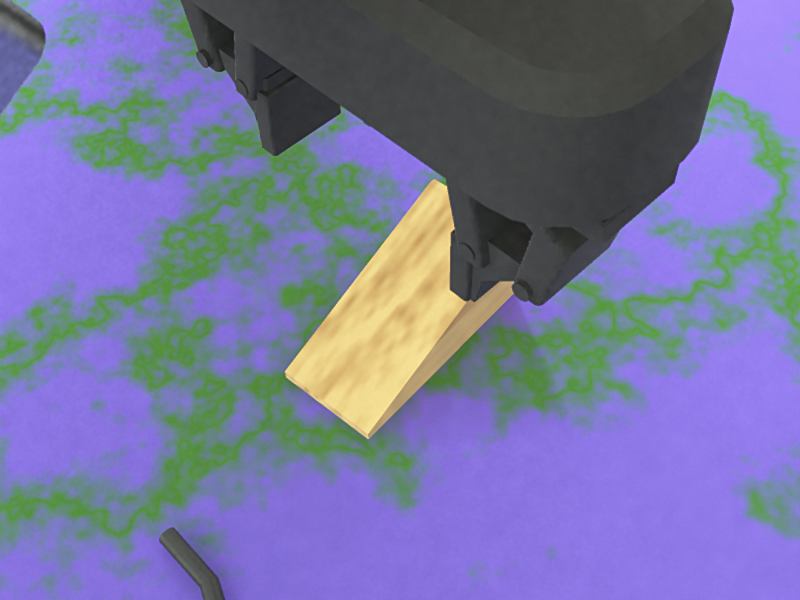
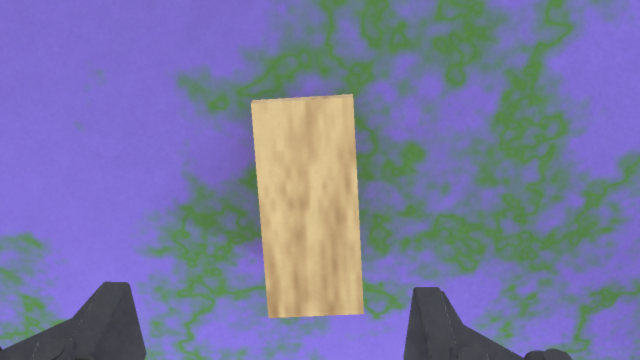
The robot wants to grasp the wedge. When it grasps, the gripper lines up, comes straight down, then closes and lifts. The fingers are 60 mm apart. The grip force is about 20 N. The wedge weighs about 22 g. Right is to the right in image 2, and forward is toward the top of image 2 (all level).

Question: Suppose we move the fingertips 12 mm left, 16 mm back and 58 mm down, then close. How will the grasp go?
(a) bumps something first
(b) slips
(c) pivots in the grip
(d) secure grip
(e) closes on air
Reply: a

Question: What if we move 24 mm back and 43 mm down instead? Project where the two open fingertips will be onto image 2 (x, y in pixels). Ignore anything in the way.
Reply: [196, 274] and [381, 277]
